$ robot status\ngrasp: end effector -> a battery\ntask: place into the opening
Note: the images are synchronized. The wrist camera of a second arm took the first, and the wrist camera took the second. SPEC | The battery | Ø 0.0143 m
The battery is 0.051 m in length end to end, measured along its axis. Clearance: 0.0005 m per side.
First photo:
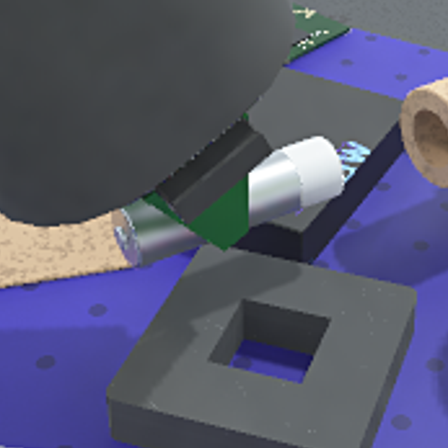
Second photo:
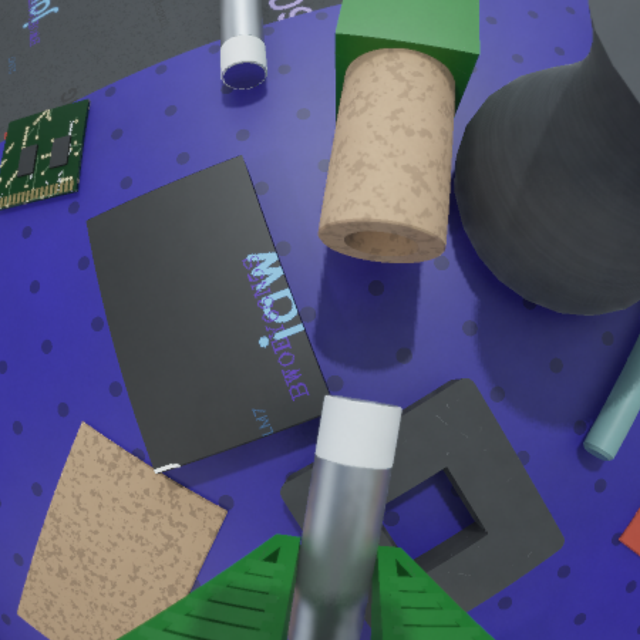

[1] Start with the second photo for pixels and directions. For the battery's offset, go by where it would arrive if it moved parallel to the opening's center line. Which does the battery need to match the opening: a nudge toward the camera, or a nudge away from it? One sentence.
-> It needs a nudge away from the camera.
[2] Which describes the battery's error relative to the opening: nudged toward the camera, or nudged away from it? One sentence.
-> It's nudged toward the camera.
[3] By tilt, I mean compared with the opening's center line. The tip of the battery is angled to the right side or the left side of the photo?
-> It is angled to the right side.
